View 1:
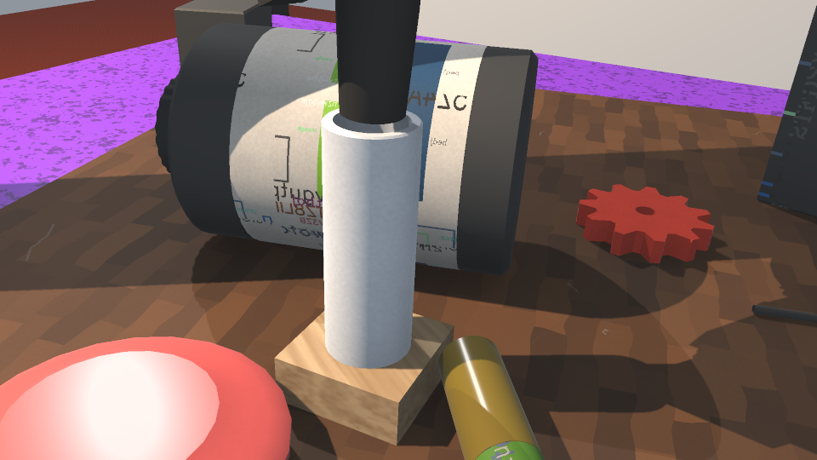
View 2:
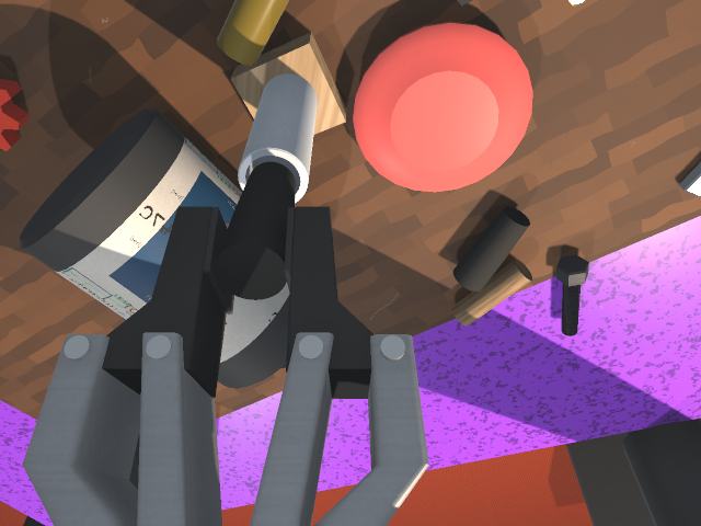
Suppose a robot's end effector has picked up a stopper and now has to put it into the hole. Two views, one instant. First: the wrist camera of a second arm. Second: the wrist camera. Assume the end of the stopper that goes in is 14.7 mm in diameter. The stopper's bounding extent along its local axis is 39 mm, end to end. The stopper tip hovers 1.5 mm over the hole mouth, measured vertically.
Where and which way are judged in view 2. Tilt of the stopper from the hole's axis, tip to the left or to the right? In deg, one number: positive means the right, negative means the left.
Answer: 0.6
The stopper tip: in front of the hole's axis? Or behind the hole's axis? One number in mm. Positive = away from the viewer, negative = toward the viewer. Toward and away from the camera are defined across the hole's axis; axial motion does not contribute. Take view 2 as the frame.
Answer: -0.1
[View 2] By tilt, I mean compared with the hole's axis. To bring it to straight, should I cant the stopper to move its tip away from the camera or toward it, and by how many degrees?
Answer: Tip toward the camera, 2.5°
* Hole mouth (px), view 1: (372, 119)
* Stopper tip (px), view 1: (372, 112)
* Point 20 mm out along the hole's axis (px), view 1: (374, 10)
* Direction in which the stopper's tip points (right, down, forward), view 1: [-0.07, 0.87, 0.50]
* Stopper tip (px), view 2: (272, 182)
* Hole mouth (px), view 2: (273, 179)
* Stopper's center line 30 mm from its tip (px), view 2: (257, 248)
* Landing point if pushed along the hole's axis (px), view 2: (273, 179)
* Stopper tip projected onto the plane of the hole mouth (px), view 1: (372, 120)
